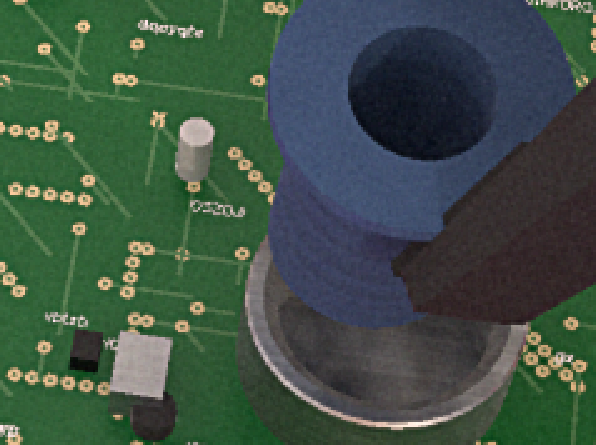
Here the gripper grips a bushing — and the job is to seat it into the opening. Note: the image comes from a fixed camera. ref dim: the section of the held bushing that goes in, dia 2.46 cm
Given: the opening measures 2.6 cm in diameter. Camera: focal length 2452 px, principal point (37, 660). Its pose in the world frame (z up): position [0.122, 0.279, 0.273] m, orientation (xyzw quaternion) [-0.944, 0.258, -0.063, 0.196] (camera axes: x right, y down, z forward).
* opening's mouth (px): (388, 302)
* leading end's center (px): (369, 234)
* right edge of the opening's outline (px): (493, 327)
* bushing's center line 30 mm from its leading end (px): (417, 108)
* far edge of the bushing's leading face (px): (393, 147)
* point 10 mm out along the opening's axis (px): (400, 256)
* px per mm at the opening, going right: 8.4
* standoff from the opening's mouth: 3.3 mm
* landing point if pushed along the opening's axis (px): (365, 250)
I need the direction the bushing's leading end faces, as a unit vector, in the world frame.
[0.04, 0.12, -0.99]
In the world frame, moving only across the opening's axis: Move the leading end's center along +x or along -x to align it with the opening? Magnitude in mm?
-x, 1.8 mm
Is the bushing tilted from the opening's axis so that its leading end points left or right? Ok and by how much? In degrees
left, 3°
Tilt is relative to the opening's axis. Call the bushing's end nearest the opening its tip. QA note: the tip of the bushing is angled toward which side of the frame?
Left
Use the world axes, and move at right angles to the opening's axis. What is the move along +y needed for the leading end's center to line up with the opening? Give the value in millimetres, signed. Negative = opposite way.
-7.5
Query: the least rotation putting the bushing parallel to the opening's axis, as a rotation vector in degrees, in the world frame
[-7, 2, 0]
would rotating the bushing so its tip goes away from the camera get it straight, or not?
no
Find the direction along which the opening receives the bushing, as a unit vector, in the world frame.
[0.00, 0.00, -1.00]
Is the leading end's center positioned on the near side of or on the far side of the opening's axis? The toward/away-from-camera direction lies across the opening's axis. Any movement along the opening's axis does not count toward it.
far side
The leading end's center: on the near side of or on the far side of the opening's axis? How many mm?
far side, 6.5 mm
